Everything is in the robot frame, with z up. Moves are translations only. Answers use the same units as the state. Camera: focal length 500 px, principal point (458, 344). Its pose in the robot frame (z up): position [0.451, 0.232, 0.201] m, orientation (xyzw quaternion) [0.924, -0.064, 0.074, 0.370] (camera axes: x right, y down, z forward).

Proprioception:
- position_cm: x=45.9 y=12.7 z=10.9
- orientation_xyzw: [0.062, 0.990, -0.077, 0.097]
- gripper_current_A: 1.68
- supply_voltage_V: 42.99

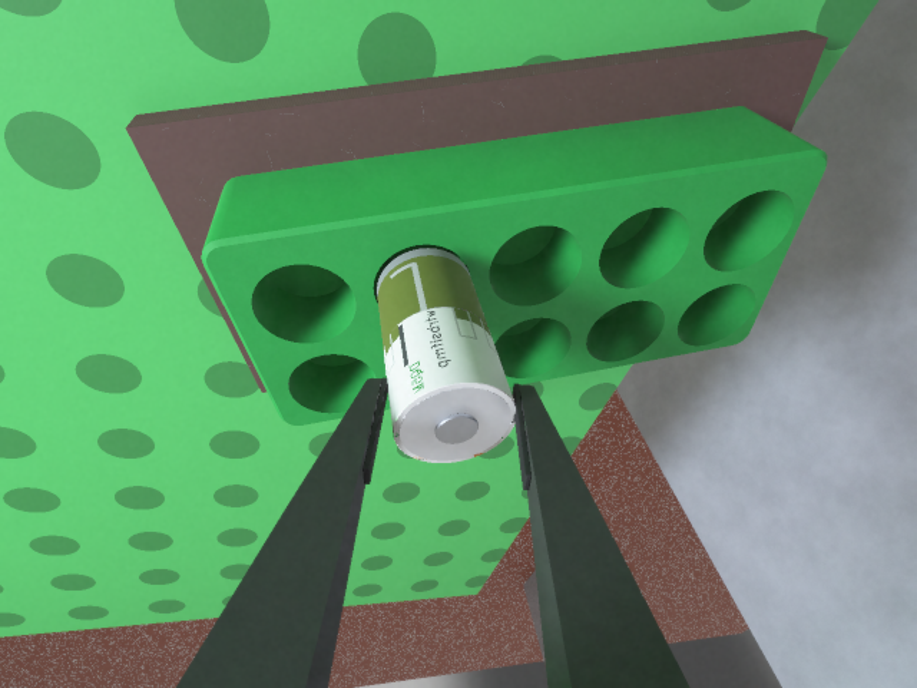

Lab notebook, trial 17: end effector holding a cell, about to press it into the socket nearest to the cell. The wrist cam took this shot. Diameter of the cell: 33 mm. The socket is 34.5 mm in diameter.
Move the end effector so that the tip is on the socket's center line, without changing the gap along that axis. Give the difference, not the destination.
x=0.0 y=-0.1 z=0.0

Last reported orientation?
[0.062, 0.990, -0.077, 0.097]
